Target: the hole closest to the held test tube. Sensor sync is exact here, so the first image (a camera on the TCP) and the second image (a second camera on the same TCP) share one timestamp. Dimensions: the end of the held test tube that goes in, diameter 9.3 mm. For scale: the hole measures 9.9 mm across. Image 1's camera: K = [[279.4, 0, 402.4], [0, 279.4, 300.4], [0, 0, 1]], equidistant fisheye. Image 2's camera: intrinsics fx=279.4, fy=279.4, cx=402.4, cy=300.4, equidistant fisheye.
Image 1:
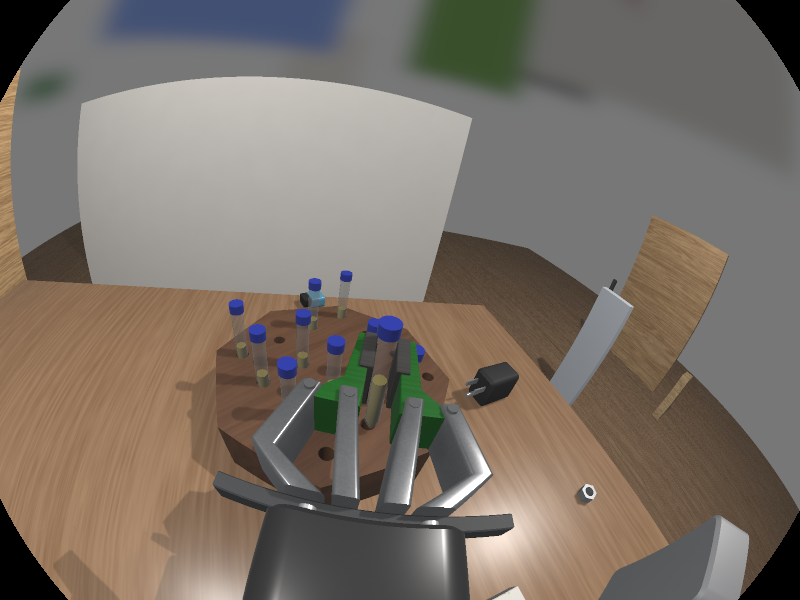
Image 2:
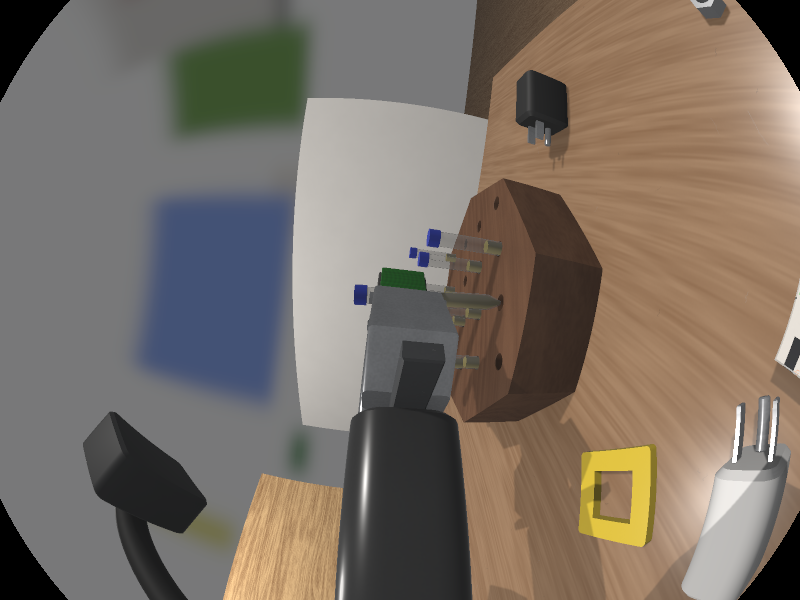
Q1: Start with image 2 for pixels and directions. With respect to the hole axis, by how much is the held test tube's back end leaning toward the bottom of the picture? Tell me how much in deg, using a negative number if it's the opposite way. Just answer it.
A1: 3
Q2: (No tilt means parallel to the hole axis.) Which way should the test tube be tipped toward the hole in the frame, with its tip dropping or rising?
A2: dropping
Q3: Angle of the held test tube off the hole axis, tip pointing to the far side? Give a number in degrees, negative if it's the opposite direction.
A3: 1
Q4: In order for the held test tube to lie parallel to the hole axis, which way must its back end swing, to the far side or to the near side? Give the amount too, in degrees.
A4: 1 degree to the far side
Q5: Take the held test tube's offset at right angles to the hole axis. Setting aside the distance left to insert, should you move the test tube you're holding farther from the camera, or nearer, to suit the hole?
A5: Farther
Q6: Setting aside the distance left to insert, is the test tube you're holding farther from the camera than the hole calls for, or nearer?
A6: Nearer
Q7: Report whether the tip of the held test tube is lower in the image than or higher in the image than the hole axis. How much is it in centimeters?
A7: 0.04 cm lower
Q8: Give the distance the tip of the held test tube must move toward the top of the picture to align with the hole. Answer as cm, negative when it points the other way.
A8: 0.04
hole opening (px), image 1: (367, 423)
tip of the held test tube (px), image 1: (370, 426)
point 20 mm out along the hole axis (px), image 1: (372, 405)
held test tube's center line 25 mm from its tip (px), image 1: (374, 404)
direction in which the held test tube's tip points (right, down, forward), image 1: [-0.18, 0.84, 0.51]
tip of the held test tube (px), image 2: (500, 303)
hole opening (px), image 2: (499, 302)
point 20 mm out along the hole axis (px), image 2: (469, 298)
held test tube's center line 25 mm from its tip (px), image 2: (461, 300)
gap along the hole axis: 0.14 cm
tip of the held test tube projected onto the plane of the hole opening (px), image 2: (502, 303)
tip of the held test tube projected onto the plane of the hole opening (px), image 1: (370, 428)
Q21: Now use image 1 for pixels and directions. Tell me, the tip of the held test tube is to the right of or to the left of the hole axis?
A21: right
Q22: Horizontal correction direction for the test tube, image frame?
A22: left
